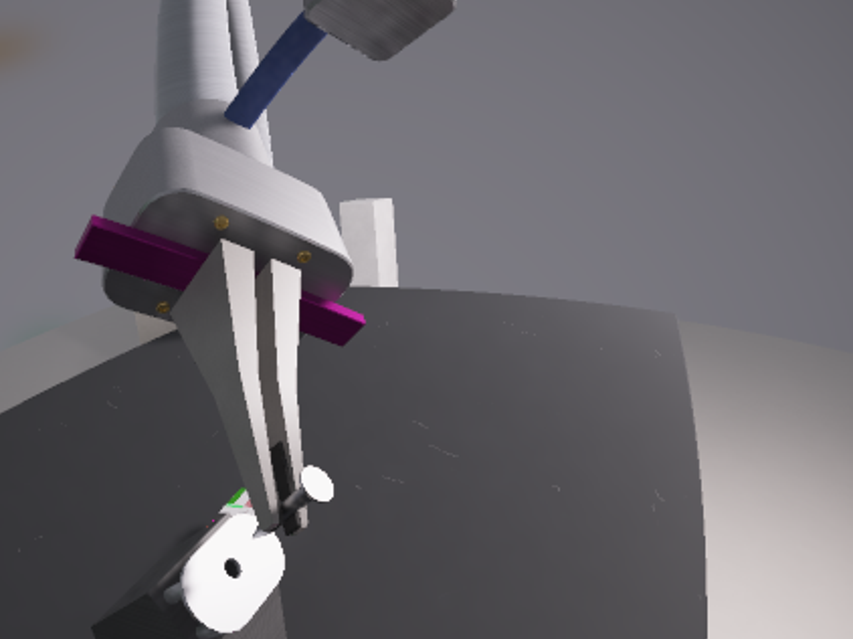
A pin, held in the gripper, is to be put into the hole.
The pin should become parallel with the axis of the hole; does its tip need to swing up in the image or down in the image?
Up
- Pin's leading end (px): [252, 538]
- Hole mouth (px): [233, 568]
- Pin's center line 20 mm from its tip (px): [292, 505]
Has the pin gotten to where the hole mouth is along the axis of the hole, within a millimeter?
No
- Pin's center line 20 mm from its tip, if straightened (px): [298, 511]
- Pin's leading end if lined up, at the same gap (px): [262, 551]
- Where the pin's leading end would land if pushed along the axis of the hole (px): [222, 555]
